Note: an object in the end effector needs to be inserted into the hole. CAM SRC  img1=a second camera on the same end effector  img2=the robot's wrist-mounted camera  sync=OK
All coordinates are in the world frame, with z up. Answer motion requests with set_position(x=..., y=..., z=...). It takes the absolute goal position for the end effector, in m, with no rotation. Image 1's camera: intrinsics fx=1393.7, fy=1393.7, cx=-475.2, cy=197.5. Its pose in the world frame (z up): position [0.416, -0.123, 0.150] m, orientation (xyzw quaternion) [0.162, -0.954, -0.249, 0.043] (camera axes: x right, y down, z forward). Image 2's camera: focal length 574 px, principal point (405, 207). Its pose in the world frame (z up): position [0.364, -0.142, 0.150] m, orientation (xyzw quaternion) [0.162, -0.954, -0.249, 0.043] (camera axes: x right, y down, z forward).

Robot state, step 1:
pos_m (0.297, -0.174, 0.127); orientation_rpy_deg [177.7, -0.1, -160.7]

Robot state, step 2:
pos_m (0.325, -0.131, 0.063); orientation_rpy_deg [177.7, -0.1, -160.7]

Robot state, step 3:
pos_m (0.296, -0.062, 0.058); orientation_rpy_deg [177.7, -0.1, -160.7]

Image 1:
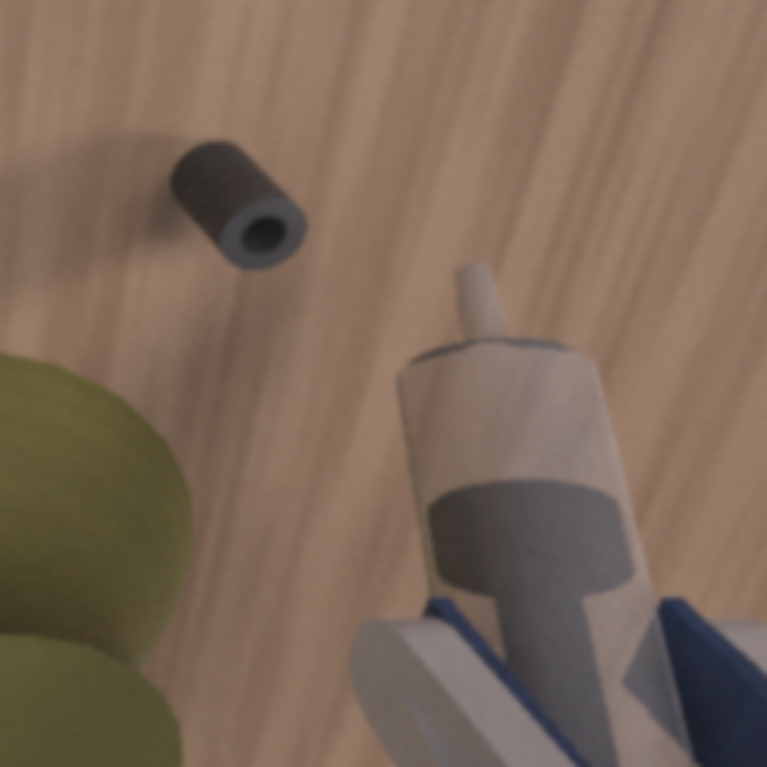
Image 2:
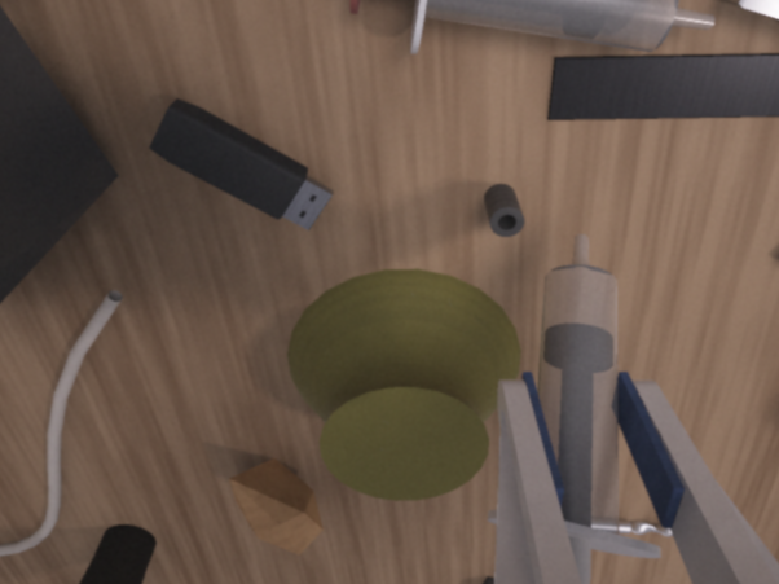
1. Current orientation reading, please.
[177.7, -0.1, -160.7]

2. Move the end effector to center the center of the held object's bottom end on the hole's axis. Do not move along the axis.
set_position(x=0.313, y=-0.055, z=0.058)

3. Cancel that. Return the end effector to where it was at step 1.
set_position(x=0.297, y=-0.174, z=0.127)
